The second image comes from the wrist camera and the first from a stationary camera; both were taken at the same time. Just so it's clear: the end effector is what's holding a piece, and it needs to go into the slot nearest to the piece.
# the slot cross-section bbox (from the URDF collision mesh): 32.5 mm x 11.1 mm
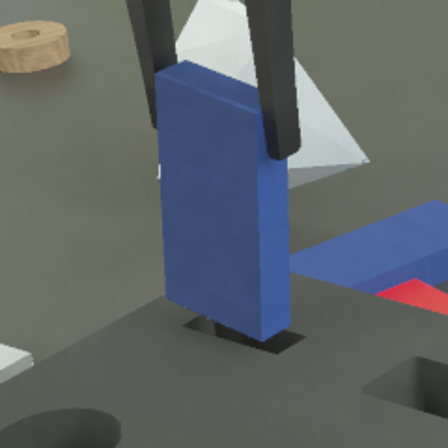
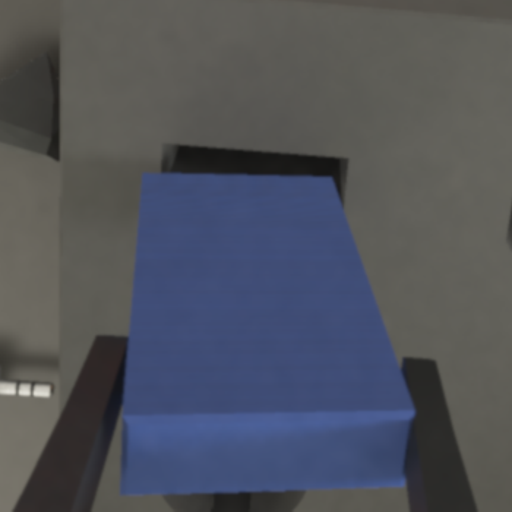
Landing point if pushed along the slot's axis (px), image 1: [230, 332]
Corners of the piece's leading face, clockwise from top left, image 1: [169, 300], [195, 287], [287, 327], [261, 342]
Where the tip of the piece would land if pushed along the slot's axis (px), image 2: [238, 188]
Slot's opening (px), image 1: [243, 331]
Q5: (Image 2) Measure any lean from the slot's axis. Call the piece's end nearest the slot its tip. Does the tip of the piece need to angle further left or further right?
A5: Further right
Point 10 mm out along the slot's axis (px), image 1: [238, 295]
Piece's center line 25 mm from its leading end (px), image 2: [246, 277]
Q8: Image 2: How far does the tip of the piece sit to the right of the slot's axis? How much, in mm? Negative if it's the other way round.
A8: -2.3
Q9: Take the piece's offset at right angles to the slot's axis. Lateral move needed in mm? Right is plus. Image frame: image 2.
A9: 2.3 mm
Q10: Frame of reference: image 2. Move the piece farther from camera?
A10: No
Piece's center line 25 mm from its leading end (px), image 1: [225, 225]
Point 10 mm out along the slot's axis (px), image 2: [249, 205]
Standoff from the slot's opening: 5.0 mm
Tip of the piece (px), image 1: [228, 314]
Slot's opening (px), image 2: [253, 179]
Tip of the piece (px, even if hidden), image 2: [236, 201]
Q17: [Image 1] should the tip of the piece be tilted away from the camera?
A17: no
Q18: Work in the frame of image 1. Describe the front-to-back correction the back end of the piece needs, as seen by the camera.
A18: Leaning away from the camera
